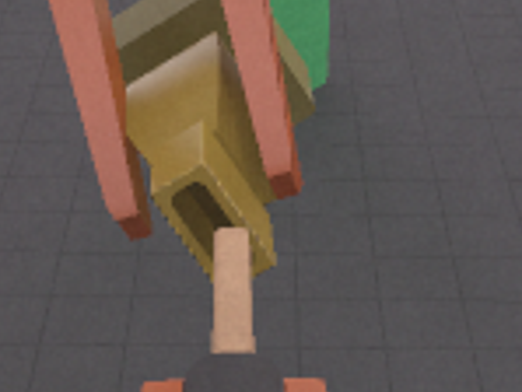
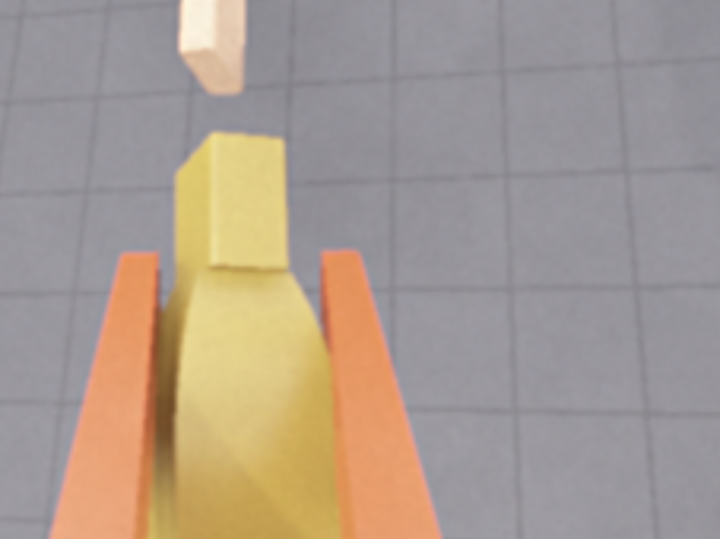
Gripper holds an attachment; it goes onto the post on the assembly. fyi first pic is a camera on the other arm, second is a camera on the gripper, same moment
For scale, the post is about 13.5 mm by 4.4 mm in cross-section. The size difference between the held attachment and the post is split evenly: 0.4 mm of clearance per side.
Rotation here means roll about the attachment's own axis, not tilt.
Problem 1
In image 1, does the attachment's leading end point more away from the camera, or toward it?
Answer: Toward
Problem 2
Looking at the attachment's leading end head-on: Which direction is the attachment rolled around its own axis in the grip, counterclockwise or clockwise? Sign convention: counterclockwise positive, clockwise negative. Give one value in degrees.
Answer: 16
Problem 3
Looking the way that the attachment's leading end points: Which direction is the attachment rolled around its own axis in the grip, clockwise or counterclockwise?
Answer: Clockwise
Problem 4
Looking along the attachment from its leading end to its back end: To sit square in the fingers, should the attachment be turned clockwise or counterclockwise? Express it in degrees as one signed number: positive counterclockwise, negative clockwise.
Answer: -16
